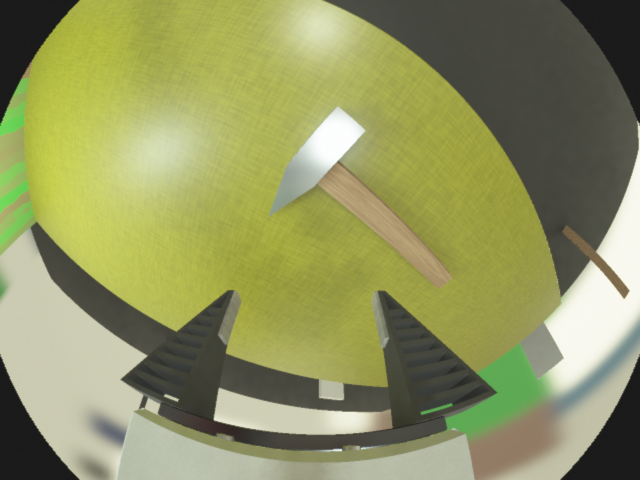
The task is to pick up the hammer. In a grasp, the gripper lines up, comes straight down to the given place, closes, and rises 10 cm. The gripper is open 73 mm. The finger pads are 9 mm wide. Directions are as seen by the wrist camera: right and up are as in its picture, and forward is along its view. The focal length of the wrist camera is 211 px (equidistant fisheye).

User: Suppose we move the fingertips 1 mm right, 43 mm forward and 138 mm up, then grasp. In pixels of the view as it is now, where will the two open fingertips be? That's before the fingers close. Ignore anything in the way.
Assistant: [268, 113] and [355, 110]

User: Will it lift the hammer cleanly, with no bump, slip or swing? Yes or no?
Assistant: No

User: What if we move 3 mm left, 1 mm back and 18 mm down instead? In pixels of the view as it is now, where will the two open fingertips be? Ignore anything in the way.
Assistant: [236, 326] and [365, 328]

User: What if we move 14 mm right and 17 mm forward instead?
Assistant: [270, 290] and [386, 288]

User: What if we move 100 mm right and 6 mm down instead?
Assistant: [415, 304] and [500, 290]

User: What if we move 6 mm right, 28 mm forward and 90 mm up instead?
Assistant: [264, 156] and [369, 154]

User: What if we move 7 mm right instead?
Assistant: [251, 296] and [384, 295]

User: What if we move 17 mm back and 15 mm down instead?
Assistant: [230, 331] and [379, 334]

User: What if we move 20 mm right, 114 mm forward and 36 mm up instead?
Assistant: [296, 235] and [365, 234]

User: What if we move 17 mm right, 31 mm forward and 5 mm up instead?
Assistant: [278, 278] and [385, 276]
